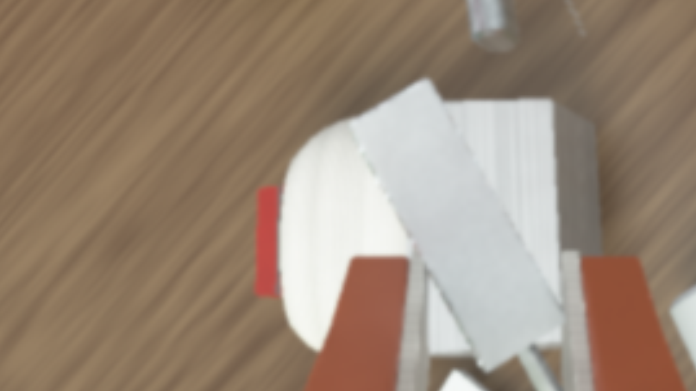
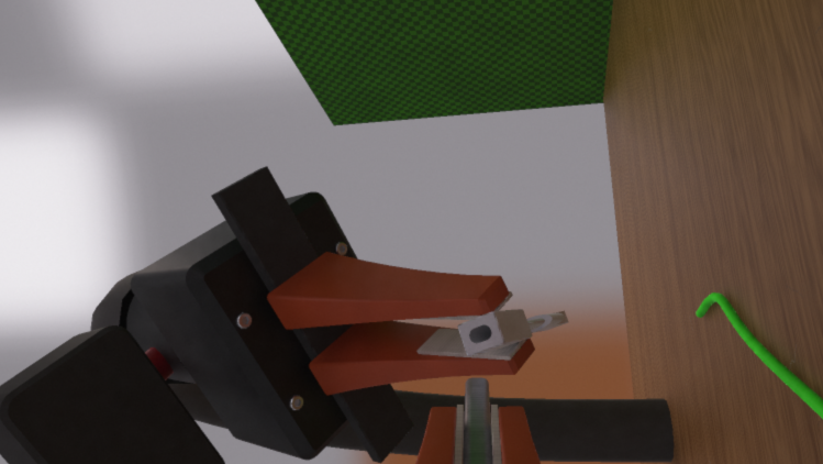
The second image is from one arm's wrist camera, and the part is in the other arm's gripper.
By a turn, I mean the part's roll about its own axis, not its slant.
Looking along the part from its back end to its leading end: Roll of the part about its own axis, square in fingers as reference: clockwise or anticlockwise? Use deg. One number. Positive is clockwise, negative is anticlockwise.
+5
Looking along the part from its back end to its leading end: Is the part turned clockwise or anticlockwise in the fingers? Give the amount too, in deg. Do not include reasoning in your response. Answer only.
5 degrees clockwise
